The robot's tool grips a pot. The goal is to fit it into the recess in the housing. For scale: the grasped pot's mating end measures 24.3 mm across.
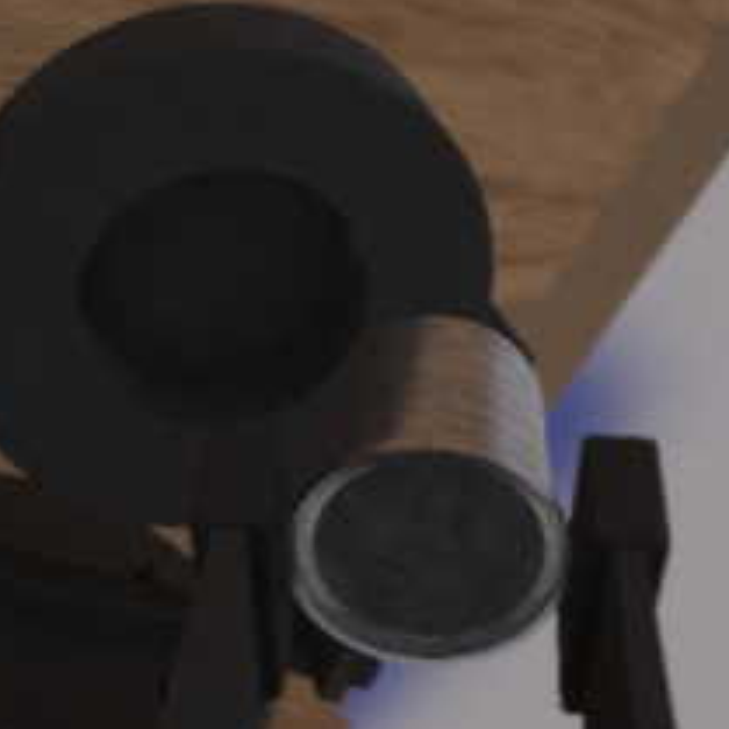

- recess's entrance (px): (223, 304)
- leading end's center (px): (435, 406)
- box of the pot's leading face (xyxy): [331, 316, 540, 488]
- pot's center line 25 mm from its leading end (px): (428, 547)
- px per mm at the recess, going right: 7.9
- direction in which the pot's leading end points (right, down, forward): [0.01, -0.64, 0.77]
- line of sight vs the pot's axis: 34.5 degrees
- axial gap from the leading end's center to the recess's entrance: 25.5 mm
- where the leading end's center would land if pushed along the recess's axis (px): (384, 298)
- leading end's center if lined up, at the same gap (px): (254, 416)
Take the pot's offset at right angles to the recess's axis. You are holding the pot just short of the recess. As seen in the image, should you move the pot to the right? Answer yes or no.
No
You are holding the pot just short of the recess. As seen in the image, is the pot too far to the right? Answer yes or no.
Yes
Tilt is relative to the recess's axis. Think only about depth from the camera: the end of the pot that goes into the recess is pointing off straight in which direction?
Away from the camera
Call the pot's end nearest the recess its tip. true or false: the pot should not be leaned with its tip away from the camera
true
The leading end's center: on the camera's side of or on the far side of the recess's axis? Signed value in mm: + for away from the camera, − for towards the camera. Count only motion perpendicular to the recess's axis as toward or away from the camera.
7.8
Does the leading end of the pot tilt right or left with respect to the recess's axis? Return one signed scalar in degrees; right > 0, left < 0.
16.2
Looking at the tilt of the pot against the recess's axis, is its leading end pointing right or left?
right
